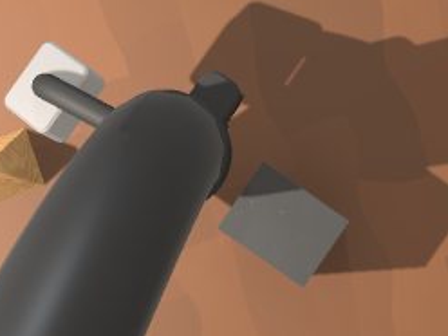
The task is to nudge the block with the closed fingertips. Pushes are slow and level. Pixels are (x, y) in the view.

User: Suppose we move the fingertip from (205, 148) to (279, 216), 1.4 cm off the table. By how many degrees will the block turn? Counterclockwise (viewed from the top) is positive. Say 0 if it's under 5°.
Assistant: 0
